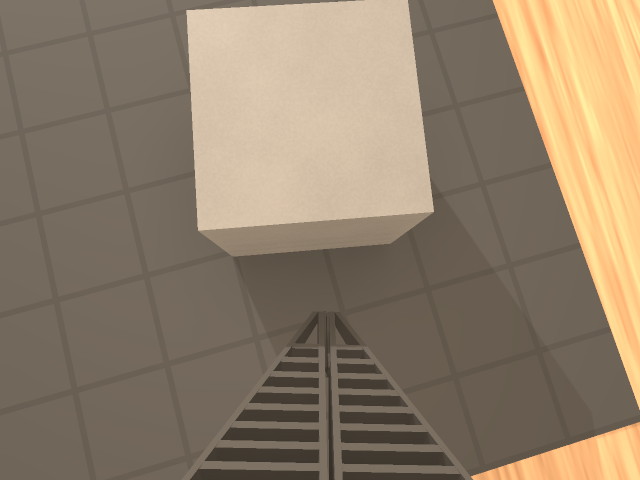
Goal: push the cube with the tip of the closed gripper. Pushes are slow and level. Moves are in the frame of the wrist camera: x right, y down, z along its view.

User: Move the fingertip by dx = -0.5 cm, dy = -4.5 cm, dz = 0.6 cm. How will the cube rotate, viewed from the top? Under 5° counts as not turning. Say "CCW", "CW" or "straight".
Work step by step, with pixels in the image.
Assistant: The push goes from (326, 317) to (311, 176).
In the image, it goes mostly up.
The center of mass is at (306, 147).
The push's line passes through the center of mass.
Pushing up, through the center of mass, slides it with almost no turn.
Answer: straight

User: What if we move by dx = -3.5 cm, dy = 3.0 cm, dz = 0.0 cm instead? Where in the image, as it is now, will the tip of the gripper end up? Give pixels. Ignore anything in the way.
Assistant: (213, 413)
